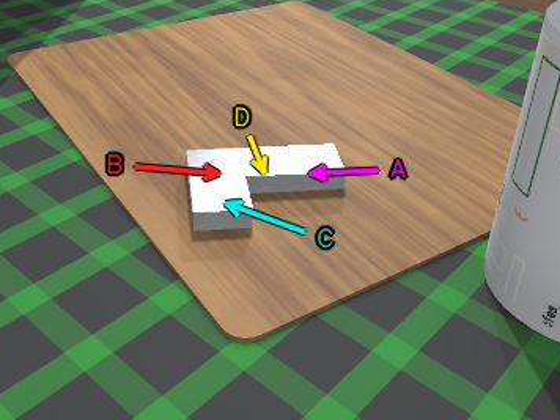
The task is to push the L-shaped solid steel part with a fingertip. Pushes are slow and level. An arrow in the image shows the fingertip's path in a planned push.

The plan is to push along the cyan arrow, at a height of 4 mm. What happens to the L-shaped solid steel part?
It slides, and turns clockwise by about 30° (seen from above).
